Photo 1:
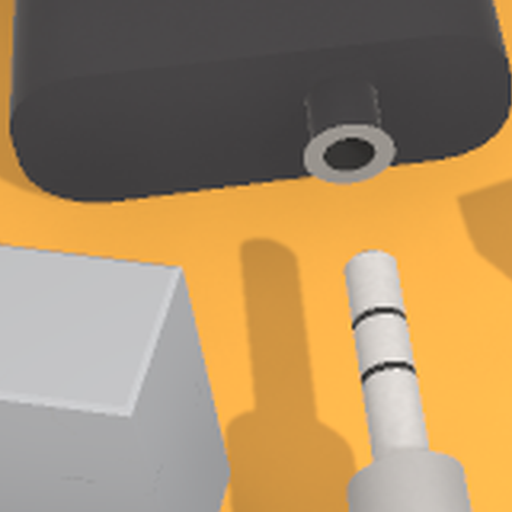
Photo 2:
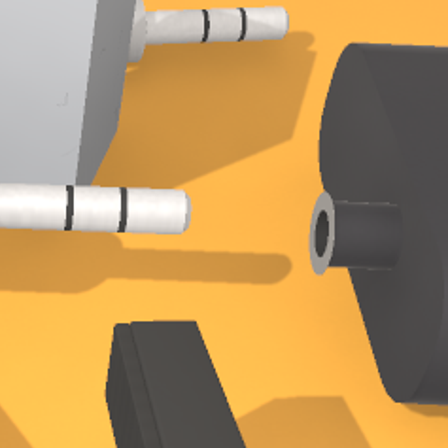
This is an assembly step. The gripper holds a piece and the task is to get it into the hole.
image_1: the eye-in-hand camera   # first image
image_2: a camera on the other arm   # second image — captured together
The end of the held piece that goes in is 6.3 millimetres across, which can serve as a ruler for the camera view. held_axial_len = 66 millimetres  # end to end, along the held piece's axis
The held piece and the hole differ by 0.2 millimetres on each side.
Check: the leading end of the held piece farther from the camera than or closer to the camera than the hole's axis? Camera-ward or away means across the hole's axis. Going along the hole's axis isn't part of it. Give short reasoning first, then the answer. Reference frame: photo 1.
Photo 1: tip at [369, 260], hole at [349, 154]
Photo 2: tip at [188, 212], hole at [321, 233]
Let g be the gap along the axis, d the offset away from photo 1's camera, and s the offset to the right in photo 1
s ≈ 0.5 mm
In photo 1 it looks 13.1 mm out along the axis: 0.77 g + 0.64 d = 13.1
In photo 2 it looks -2.1 mm across the axis (down is positive): 0.8 d + 0.6 s = -2.1
Solving: g = 19.5 mm, d = -3.0 mm
So: Closer
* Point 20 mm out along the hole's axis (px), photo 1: [367, 278]
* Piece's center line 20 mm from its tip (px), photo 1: [392, 403]
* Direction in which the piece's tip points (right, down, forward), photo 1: [-0.21, -0.73, 0.65]
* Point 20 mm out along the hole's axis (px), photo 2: [181, 227]
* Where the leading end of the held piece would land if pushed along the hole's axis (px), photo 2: [327, 218]
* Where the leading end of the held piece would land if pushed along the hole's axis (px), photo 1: [350, 139]
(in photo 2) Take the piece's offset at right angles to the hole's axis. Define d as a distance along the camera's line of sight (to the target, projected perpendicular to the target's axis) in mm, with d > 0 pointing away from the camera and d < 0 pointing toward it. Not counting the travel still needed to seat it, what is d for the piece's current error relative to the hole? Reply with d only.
-2.2
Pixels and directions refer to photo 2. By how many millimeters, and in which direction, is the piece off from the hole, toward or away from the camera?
2.2 mm toward the camera
